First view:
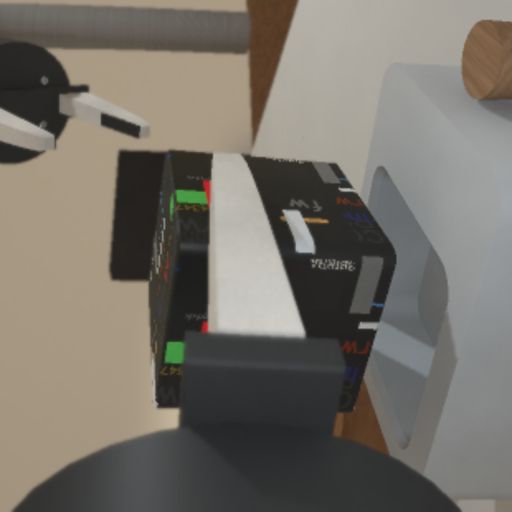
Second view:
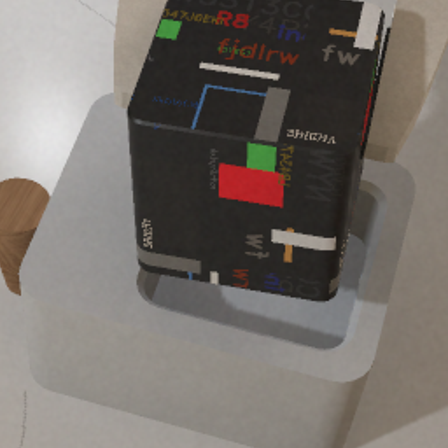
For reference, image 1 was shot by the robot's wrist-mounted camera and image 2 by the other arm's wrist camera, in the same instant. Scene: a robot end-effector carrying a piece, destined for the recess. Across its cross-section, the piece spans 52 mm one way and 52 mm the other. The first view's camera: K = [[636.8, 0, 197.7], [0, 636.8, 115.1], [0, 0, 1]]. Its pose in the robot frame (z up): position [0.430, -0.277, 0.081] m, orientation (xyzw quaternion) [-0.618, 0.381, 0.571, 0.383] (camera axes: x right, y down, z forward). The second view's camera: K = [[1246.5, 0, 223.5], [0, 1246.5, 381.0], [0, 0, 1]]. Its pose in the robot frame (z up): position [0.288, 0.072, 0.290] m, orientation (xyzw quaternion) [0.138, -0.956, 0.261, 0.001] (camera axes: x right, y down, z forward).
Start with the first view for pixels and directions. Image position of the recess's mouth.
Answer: (389, 297)
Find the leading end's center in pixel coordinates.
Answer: (342, 278)
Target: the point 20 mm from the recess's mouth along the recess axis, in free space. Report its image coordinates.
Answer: (320, 295)
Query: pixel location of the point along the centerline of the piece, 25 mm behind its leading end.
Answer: (258, 274)
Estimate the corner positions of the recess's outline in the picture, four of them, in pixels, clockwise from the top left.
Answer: (378, 164), (449, 283), (402, 452), (349, 306)
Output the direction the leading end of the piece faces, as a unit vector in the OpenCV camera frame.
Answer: [0.99, 0.09, 0.14]
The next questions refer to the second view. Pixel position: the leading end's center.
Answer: (253, 213)
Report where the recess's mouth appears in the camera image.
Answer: (265, 241)
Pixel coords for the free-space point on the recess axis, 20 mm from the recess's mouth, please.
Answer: (273, 195)
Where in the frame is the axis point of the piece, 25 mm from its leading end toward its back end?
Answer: (256, 145)
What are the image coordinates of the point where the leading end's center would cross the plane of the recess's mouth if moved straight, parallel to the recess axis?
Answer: (248, 244)
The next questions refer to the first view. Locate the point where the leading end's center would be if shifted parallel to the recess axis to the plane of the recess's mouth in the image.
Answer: (389, 280)
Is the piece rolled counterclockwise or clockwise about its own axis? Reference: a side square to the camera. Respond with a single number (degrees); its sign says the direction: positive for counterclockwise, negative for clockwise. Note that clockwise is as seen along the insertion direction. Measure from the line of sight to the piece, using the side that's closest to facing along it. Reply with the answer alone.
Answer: -35
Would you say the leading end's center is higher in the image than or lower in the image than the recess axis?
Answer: Higher
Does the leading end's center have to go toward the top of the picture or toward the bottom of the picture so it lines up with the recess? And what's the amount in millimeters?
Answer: 5 mm down
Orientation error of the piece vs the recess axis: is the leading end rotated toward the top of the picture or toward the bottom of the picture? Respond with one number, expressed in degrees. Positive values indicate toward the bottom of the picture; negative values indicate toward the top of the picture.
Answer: 2
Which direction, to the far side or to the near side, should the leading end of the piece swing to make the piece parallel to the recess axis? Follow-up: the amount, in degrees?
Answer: 6 deg to the near side
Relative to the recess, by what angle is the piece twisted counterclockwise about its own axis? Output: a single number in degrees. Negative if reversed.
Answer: 3
